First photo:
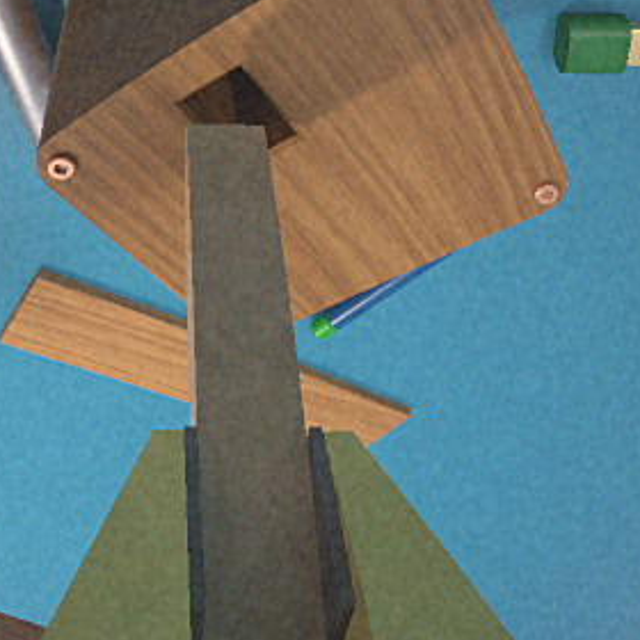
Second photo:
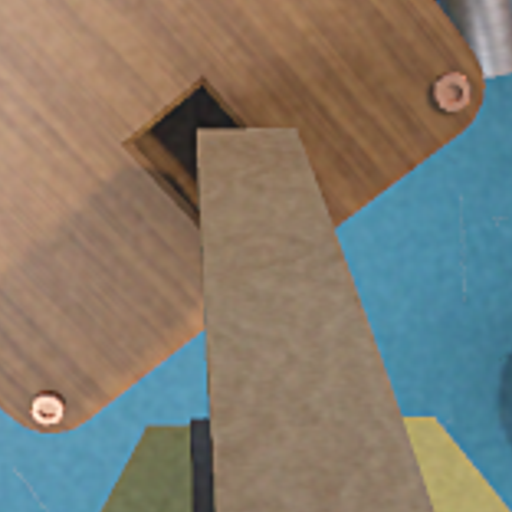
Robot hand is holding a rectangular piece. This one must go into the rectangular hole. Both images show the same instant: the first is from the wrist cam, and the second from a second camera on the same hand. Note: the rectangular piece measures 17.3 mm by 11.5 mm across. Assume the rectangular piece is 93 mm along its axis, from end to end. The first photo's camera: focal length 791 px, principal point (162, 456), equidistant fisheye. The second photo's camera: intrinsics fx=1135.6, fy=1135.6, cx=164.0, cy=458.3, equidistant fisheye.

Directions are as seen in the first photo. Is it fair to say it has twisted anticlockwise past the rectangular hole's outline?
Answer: No

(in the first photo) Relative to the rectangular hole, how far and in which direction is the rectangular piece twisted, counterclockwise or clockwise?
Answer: It's twisted 38° clockwise.

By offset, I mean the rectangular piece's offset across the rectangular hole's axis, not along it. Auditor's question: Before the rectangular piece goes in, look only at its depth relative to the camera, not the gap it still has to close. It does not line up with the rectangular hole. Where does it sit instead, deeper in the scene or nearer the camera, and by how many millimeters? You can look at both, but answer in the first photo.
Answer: Nearer the camera, 0.8 mm

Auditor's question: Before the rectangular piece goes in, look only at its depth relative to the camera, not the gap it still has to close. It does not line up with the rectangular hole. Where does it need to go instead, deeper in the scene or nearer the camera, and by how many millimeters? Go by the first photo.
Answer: Deeper in the scene, 0.8 mm

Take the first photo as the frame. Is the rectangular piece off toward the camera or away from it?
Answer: toward

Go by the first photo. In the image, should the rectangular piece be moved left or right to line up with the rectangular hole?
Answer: Right
